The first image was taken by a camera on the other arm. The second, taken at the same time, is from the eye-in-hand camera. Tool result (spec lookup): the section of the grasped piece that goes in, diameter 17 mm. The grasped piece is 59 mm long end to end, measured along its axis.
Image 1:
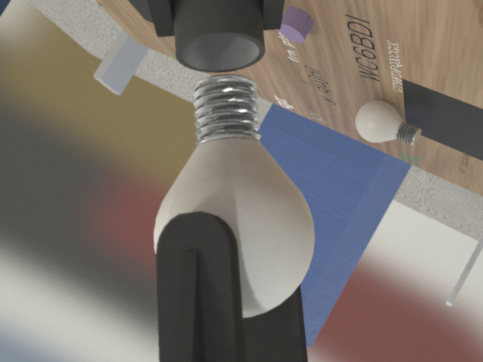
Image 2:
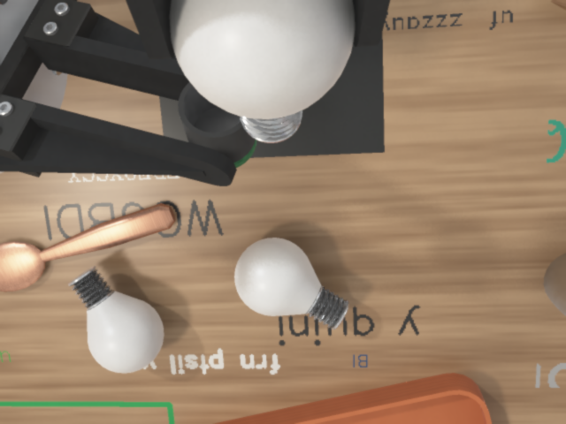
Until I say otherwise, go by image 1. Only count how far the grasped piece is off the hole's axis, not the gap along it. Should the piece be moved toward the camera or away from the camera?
toward the camera
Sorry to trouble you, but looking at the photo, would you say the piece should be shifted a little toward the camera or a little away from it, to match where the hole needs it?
toward
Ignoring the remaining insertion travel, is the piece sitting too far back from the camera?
Yes.
